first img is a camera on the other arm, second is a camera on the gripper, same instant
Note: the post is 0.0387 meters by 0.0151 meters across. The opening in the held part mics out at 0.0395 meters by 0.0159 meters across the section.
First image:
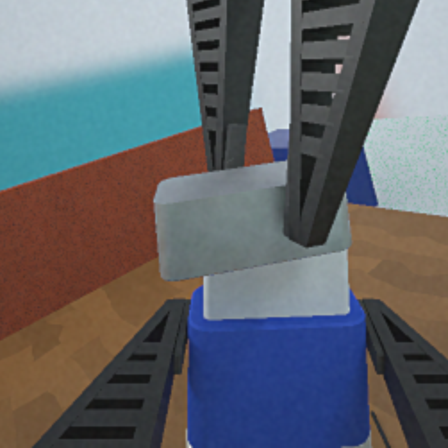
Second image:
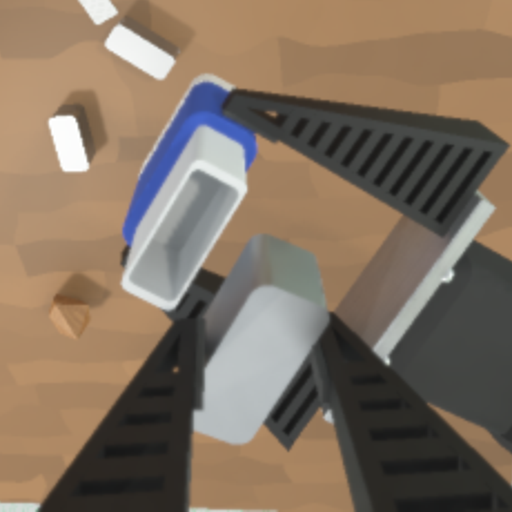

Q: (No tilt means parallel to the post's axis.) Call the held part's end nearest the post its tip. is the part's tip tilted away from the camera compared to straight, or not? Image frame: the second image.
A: no
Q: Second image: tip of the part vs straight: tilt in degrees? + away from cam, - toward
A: -7°
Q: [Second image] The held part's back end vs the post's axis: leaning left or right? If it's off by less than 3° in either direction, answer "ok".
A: ok
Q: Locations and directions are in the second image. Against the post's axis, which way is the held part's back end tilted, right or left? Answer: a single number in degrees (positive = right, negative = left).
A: -1
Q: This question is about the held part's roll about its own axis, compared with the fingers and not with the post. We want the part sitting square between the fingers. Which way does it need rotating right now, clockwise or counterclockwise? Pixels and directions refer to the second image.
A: It needs rotating counterclockwise, by 27°.
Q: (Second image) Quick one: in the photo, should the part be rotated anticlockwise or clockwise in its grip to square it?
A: It should be rotated anticlockwise in its grip.
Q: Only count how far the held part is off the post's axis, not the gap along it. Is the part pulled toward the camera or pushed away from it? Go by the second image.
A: pushed
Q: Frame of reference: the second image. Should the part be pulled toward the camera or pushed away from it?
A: pulled
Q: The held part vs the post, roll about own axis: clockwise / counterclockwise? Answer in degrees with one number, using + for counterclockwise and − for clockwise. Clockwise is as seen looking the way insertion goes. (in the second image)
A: 4
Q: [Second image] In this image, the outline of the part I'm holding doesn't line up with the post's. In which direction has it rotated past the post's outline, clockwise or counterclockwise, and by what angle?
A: Counterclockwise, 4°.
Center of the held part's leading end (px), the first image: (255, 246)
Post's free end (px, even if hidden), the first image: (273, 221)
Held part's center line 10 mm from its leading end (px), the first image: (250, 201)
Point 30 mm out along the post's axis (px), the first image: (271, 113)
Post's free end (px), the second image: (183, 236)
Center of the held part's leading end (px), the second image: (249, 307)
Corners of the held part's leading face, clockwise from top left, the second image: (255, 227), (322, 256), (243, 380), (179, 356)
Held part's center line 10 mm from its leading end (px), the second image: (251, 345)
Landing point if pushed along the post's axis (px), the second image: (248, 299)
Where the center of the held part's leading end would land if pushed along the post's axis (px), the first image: (255, 258)
